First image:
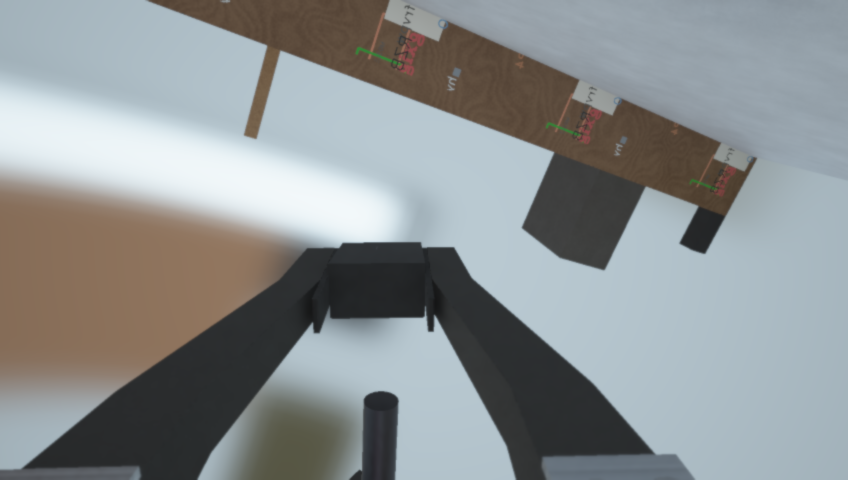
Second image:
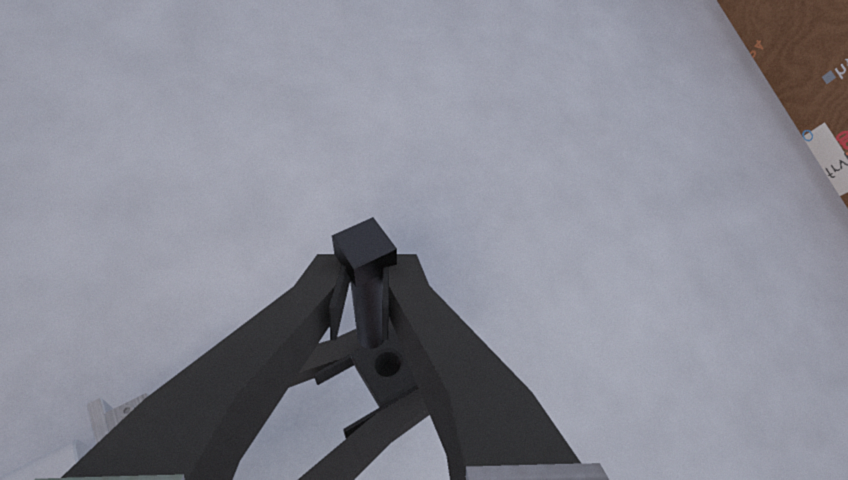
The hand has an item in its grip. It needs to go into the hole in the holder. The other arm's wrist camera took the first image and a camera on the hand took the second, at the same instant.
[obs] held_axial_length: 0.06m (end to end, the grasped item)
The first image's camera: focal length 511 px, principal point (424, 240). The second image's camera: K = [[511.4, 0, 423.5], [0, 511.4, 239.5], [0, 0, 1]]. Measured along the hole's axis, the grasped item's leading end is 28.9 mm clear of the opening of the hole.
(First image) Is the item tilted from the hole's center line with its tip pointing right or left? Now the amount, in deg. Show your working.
Tip at (381, 400)
20 mm back along its center line: (379, 456)
If it were straight, that would be at (382, 460)
The difference has a component of 2.8 px left
At about 3.2 px/mm, that's 2.8 / 3.2 = 0.9 mm
Its rear end leans asin(0.9 / 20) = 3° that way, so its tip points right
Final answer: right, 3°
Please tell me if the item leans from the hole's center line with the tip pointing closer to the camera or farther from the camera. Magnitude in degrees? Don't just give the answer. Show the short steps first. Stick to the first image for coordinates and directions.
Tip at (381, 400)
20 mm back along its center line: (379, 456)
If it were straight, that would be at (382, 460)
The difference has a component of 3.6 px farther from the camera
At about 1.87 px/mm, that's 3.6 / 1.87 = 1.9 mm
Its rear end leans asin(1.9 / 20) = 5° that way, so its tip points closer to the camera
Final answer: closer, 5°
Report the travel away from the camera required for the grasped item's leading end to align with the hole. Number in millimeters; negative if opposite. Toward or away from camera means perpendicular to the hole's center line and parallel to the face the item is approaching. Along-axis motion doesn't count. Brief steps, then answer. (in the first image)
The first image: tip at (381, 400), hole at (379, 306)
The second image: tip at (371, 335), hole at (387, 363)
Let g be the gap along the axis, d the offset away from the first image's camera, and s the offset to the right in the first image
s ≈ 0.0 mm
In the first image it looks 28.5 mm out along the axis: 0.96 g - 0.3 d = 28.5
In the second image it looks -3.0 mm across the axis (right is positive): 0.98 d - 0.22 s = -3.0
Solving: g = 28.7 mm, d = -3.1 mm
Final answer: 3.1
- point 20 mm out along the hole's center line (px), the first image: (380, 369)
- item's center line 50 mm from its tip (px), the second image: (365, 260)
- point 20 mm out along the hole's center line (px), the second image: (381, 342)
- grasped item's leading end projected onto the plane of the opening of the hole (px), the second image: (380, 366)
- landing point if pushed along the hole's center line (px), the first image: (379, 309)
